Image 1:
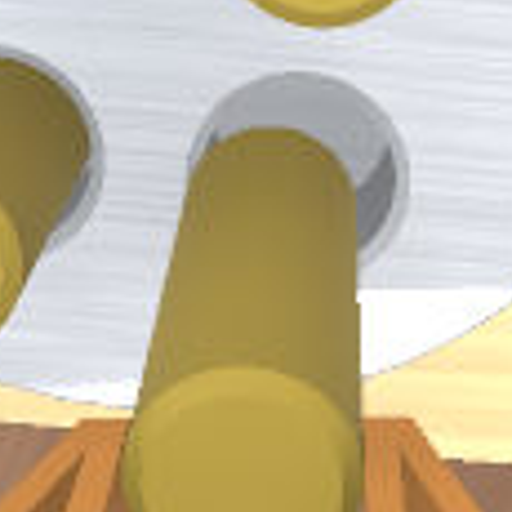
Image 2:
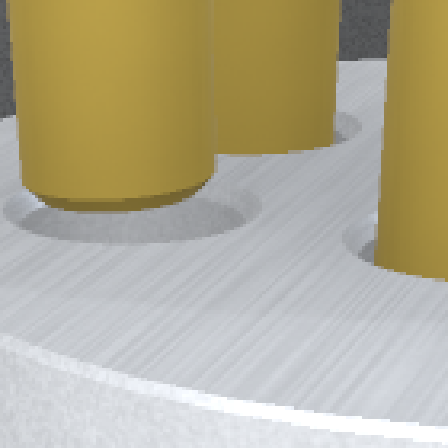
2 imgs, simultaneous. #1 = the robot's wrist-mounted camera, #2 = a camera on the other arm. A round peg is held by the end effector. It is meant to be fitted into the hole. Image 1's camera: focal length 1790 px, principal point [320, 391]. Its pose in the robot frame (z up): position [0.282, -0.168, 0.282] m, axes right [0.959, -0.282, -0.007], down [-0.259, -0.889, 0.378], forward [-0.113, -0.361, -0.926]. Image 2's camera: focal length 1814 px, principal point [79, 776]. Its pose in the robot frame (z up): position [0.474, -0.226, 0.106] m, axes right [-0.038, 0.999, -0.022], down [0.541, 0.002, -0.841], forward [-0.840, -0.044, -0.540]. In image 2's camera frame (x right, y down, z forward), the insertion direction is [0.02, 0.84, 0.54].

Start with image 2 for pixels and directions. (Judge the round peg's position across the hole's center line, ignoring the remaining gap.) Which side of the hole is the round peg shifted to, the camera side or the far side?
The far side, 4.3 mm.

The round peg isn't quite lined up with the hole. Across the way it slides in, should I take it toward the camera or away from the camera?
toward

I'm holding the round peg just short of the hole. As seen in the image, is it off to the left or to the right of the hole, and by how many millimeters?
To the left, 1.5 mm

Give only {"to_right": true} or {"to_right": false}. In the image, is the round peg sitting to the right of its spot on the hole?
{"to_right": false}

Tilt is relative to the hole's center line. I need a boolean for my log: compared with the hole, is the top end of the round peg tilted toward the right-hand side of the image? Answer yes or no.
no

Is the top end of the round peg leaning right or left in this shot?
Left.

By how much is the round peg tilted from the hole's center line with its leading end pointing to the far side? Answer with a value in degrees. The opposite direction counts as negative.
-1

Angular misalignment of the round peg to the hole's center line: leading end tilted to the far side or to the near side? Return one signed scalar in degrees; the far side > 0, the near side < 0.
-1
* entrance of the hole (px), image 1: [298, 183]
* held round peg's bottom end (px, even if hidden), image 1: [271, 204]
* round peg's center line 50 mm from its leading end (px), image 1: [256, 352]
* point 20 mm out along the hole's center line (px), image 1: [295, 226]
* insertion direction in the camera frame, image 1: [0.01, -0.38, 0.93]
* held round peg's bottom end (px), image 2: [119, 191]
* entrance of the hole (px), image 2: [132, 206]
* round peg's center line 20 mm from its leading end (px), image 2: [110, 11]
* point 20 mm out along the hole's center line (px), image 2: [131, 24]
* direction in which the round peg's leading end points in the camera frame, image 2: [0.07, 0.85, 0.53]
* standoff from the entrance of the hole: 0.6 mm
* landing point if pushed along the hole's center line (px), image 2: [119, 196]
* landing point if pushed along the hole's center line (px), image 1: [271, 202]
